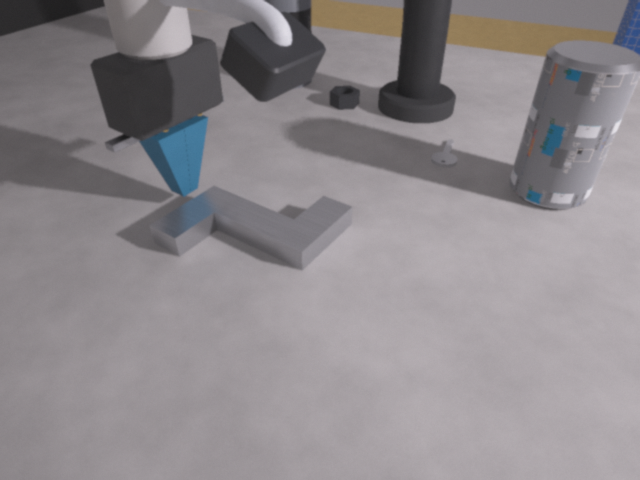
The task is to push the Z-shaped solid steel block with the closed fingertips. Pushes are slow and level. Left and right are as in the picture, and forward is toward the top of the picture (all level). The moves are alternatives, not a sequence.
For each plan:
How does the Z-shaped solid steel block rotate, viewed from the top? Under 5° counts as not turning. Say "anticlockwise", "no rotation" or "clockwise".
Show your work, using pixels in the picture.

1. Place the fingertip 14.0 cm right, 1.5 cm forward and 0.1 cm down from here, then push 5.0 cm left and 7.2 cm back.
Center of mass: (254, 224)
Path: (348, 182) to (287, 232)
Looking along the push, its line passes 2.9 cm left of the center of mass.
Pushing on the left turns it clockwise.
Answer: clockwise

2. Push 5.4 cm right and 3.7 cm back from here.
Center of mass: (254, 224)
Path: (184, 190) to (242, 216)
The line of the push goes through the center of mass.
That leaves almost no lever to turn it.
Answer: no rotation

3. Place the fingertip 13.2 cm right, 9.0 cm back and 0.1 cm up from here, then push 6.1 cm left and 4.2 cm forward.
Center of mass: (254, 224)
Path: (343, 260) to (262, 224)
The line of the push goes through the center of mass.
That leaves almost no lever to turn it.
Answer: no rotation

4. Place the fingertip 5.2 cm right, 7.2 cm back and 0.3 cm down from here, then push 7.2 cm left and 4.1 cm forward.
Center of mass: (254, 224)
Path: (234, 247) to (152, 214)
Looking along the push, its line passes 3.0 cm left of the center of mass.
Pushing on the left turns it clockwise.
Answer: clockwise

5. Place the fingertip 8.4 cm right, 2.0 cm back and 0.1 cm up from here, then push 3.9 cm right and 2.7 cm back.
Center of mass: (254, 224)
Path: (282, 203) to (330, 222)
Looking along the push, its line passes 3.1 cm left of the center of mass.
Pushing on the left turns it clockwise.
Answer: clockwise

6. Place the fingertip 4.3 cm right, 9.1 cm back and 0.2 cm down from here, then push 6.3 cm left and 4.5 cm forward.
Center of mass: (254, 224)
Path: (217, 263) to (146, 225)
Looking along the push, its line passes 5.1 cm left of the center of mass.
Pushing on the left turns it clockwise.
Answer: clockwise
